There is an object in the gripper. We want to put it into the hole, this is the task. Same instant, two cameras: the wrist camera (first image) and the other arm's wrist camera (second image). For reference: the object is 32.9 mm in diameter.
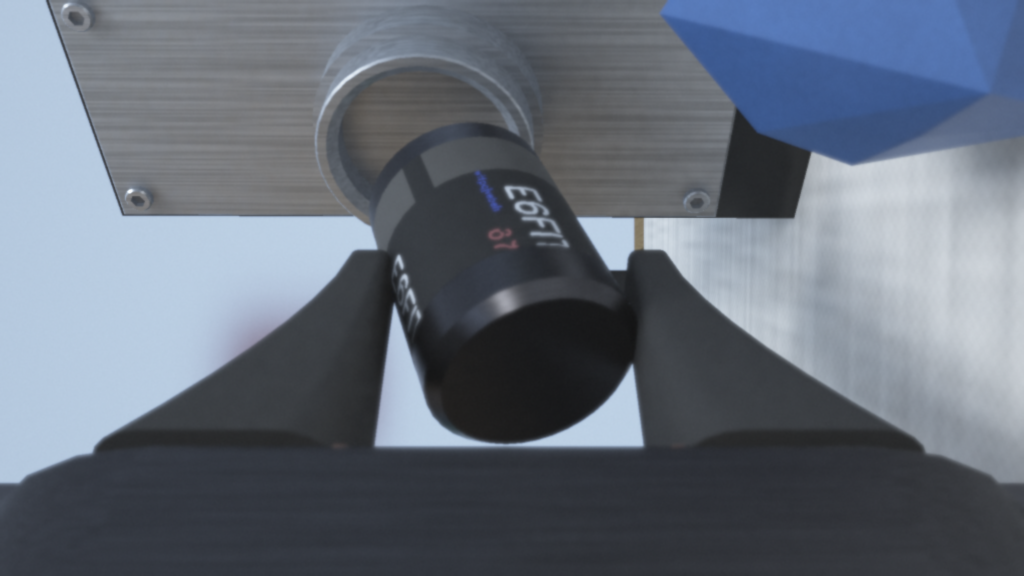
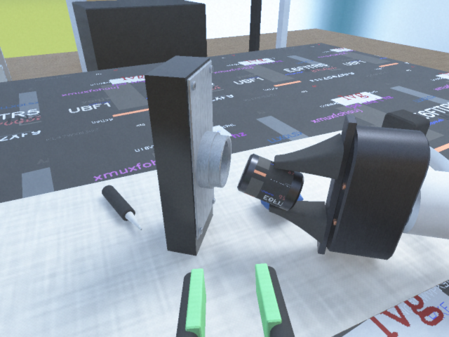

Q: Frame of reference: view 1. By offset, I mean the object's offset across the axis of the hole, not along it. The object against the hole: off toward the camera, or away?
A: toward the camera

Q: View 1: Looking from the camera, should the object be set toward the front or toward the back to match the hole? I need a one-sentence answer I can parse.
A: It should be set toward the back.

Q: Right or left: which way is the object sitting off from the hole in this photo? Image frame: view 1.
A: right

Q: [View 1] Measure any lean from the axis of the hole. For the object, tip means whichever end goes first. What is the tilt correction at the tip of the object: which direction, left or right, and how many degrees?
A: Right, 17.6°

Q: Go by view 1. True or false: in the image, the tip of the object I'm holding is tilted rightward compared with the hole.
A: False
